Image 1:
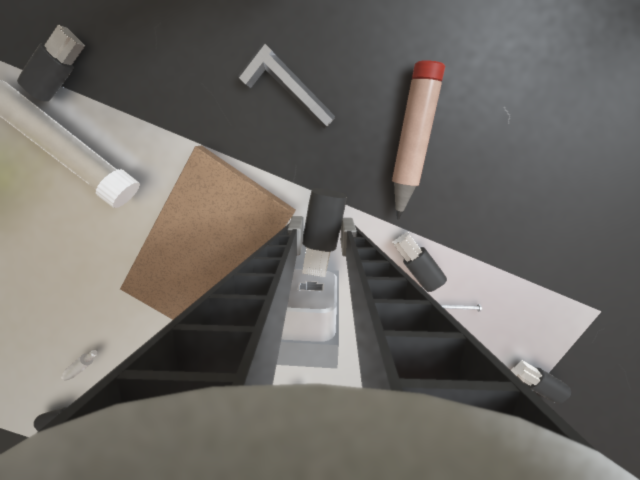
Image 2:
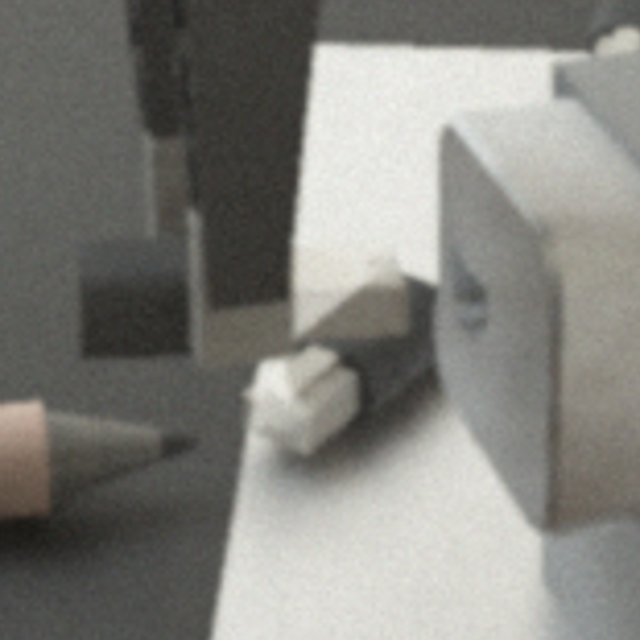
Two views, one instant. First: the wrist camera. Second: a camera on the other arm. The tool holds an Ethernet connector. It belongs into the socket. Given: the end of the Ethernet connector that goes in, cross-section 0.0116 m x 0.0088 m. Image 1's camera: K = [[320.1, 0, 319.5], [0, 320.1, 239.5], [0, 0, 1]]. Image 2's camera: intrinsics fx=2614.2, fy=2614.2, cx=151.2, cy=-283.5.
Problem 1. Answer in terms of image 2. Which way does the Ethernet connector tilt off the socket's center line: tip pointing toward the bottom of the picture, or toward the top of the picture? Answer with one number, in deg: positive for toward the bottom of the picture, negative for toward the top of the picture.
6

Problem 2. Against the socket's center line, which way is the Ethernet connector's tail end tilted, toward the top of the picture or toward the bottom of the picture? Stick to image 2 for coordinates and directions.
up

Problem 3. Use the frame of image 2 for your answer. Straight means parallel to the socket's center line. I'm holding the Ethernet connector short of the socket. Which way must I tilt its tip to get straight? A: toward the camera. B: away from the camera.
B

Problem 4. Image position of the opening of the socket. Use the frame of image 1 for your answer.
(311, 286)

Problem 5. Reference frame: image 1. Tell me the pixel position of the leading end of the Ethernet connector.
(313, 272)

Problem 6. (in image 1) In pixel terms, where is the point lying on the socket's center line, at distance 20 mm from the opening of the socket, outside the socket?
(311, 251)

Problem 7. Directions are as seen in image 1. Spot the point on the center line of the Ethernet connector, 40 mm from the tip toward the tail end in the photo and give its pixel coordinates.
(328, 196)

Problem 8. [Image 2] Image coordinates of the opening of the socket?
(468, 293)

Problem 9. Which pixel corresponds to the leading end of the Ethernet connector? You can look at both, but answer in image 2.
(399, 288)

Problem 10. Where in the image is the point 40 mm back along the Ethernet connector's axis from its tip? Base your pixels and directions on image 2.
(88, 298)

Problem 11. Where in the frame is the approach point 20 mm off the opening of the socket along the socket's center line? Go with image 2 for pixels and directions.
(319, 315)

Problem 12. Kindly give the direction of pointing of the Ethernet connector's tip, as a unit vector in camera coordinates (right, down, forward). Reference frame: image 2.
[1.00, -0.02, 0.08]

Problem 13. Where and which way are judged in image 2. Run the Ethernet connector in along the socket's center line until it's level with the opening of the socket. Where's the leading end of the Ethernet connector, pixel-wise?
(464, 278)

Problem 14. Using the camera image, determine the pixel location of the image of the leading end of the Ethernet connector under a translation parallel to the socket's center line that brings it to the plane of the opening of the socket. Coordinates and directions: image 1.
(313, 288)

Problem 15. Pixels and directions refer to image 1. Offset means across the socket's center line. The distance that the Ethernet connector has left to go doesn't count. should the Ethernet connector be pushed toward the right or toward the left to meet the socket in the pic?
toward the left

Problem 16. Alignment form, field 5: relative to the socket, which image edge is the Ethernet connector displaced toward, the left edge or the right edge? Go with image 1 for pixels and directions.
Right edge
